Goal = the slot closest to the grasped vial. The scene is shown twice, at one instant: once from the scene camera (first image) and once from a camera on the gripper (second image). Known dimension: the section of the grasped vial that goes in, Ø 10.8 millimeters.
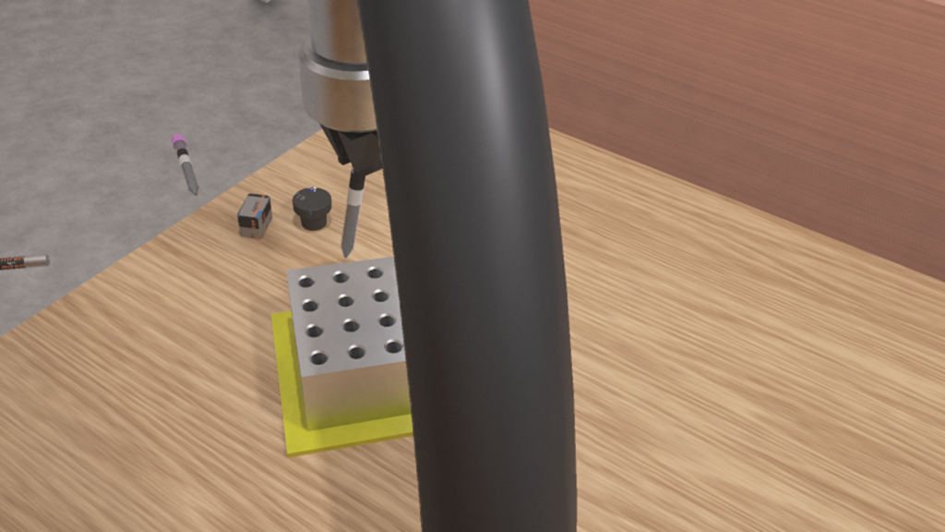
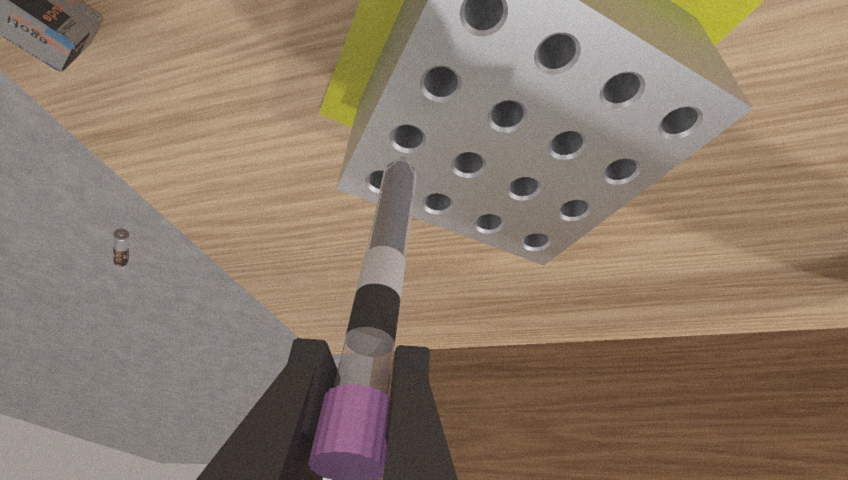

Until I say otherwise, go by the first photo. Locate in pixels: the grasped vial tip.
[345, 257]
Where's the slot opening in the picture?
[340, 276]
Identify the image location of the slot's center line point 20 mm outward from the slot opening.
[339, 257]
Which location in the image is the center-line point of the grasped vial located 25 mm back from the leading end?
[349, 230]
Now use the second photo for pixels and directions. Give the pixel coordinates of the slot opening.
[407, 139]
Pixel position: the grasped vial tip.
[402, 159]
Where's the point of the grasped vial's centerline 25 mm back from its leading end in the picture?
[395, 203]
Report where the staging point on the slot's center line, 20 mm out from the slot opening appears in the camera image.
[402, 176]
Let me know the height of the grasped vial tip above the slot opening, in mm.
17.2 mm
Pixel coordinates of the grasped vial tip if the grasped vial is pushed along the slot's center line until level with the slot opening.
[407, 127]
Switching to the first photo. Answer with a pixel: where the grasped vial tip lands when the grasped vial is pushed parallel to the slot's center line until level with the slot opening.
[346, 274]
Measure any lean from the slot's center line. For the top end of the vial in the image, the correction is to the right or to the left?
left
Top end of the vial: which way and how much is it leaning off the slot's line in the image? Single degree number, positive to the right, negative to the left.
10°
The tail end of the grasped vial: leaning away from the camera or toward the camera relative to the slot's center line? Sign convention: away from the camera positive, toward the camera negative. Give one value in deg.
6
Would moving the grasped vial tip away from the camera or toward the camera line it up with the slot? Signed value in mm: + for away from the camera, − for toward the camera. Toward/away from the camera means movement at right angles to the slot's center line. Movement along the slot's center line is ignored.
-2.8
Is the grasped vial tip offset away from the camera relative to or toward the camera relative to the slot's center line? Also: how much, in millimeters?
away, 2.8 mm
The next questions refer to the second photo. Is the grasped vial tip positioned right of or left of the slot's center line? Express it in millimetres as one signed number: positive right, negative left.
-0.7
